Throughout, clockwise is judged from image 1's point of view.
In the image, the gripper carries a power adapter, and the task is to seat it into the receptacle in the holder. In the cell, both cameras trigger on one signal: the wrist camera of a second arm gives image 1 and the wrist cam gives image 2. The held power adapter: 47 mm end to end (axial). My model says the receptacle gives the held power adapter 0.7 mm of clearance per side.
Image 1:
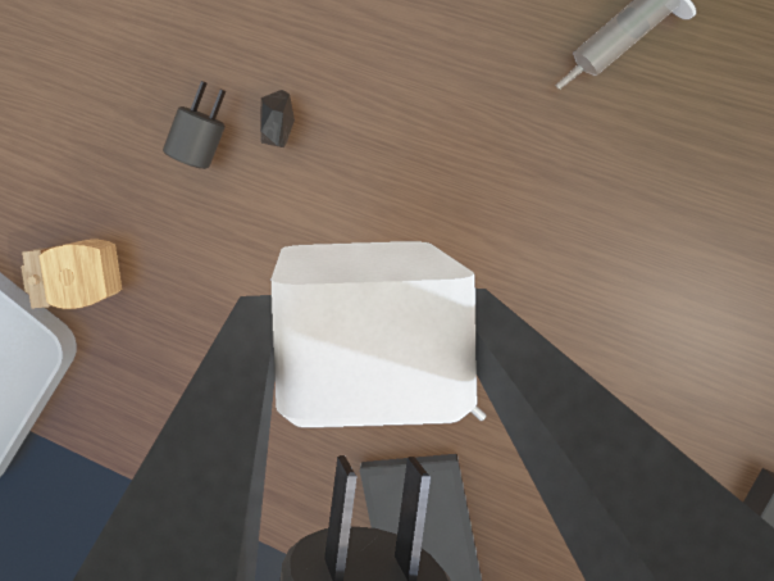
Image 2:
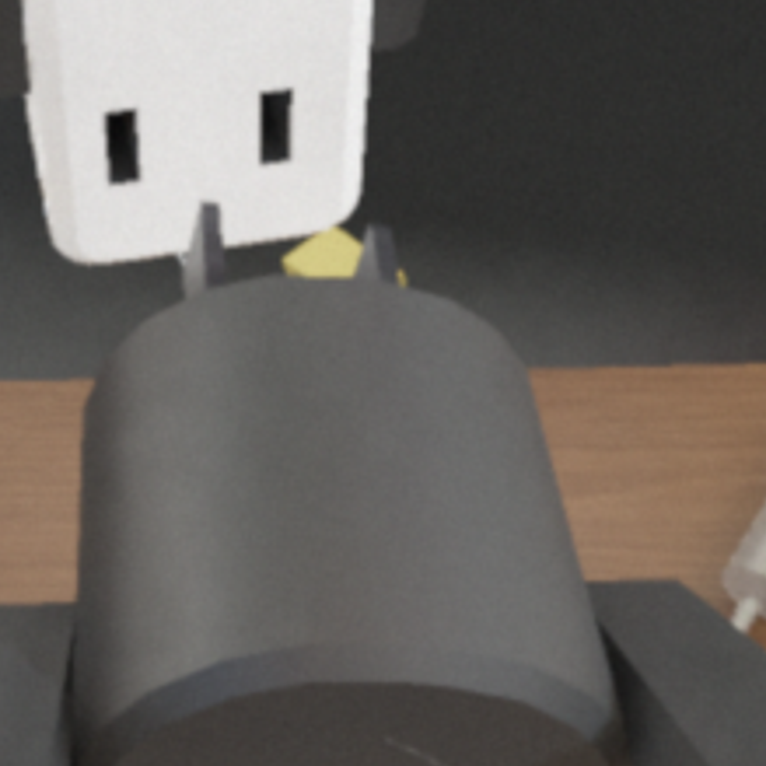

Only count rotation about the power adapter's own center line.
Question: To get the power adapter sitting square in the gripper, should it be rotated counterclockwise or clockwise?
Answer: Clockwise

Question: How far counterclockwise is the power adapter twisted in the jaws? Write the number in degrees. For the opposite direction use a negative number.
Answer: 13
